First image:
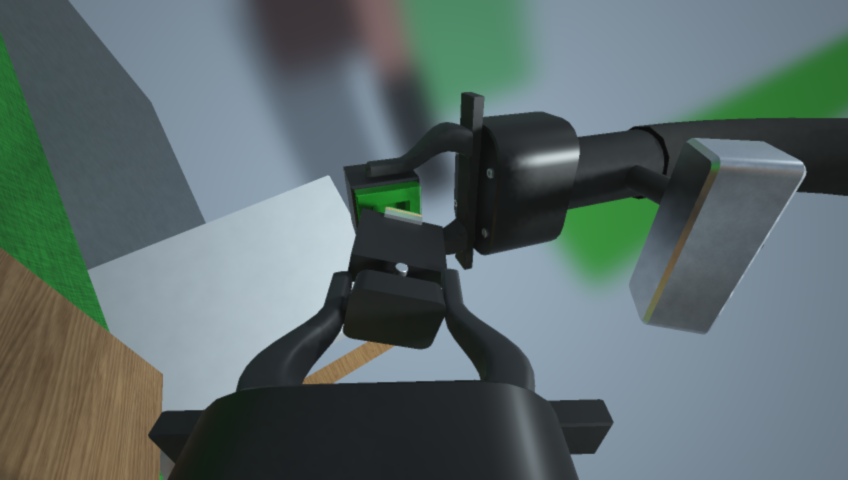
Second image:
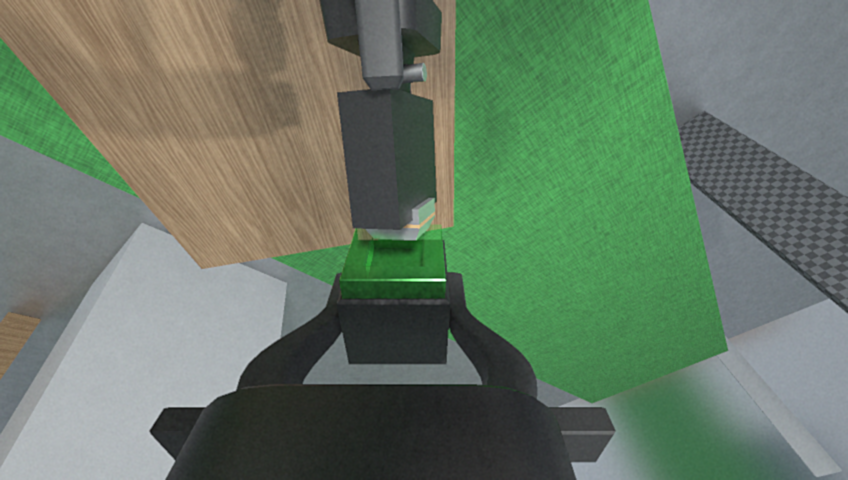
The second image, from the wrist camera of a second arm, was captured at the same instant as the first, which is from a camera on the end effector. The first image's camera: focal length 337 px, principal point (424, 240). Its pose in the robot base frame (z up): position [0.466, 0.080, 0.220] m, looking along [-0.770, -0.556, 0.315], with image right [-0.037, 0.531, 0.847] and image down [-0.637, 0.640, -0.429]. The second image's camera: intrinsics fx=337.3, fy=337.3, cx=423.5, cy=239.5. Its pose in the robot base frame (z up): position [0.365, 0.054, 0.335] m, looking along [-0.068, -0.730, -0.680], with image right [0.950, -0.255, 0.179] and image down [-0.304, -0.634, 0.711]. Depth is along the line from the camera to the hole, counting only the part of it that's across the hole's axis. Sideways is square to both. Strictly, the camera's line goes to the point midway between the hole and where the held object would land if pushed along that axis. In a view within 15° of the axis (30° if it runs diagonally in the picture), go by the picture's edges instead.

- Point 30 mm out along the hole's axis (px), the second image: (390, 157)
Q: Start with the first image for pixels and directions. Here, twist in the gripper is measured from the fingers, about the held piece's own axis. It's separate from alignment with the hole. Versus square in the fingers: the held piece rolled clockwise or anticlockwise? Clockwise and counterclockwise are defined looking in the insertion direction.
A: Clockwise
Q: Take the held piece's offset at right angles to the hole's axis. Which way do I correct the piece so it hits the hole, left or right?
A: left
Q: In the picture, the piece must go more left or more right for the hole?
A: More left
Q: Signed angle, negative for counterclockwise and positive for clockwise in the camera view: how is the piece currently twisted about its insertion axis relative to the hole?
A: 16°
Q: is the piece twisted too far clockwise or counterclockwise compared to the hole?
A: clockwise
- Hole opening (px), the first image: (392, 220)
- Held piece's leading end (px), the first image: (400, 222)
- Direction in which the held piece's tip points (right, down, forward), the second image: [0.05, 0.95, 0.30]
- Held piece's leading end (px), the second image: (402, 233)
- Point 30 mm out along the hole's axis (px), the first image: (409, 253)
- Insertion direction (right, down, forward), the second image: [0.00, 0.83, 0.56]
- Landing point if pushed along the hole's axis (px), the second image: (403, 252)
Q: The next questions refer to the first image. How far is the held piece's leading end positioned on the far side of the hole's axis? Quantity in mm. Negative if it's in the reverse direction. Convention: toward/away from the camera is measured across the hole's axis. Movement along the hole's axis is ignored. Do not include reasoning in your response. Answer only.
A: -1.5
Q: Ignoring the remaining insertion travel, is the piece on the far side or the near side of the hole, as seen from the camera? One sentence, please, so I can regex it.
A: It is on the near side.
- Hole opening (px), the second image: (395, 248)
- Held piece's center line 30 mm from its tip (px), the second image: (394, 128)
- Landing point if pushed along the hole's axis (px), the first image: (396, 215)
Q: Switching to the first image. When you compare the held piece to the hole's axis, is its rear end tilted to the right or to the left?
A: Left
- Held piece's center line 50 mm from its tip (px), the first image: (394, 300)
